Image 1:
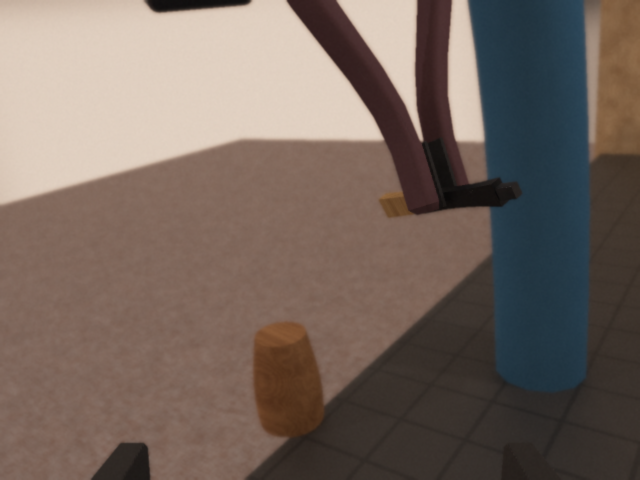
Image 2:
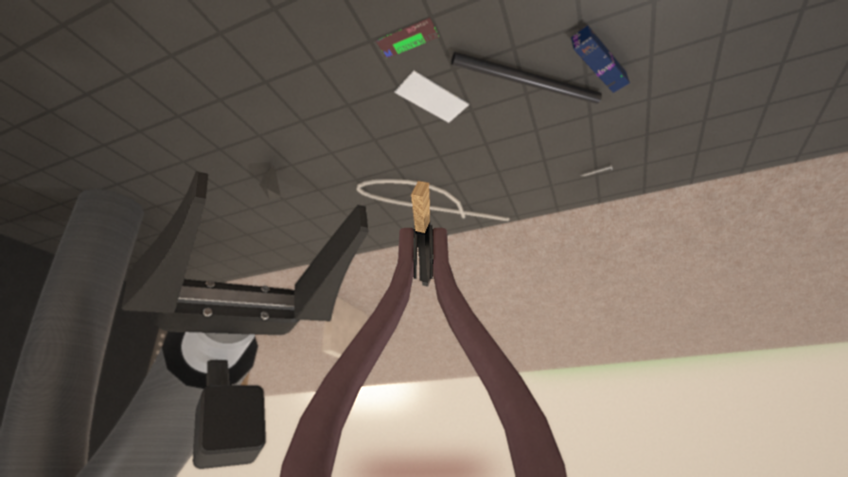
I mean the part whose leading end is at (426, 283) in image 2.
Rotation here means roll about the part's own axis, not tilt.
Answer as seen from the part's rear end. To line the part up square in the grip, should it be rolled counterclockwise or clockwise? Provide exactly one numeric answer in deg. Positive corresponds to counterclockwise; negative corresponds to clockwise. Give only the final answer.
+18.1
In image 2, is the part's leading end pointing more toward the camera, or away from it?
Away
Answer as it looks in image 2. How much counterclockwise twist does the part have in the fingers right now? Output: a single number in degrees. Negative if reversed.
-18.1
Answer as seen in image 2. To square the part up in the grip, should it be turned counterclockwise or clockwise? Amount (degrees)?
Counterclockwise, 18.1 deg
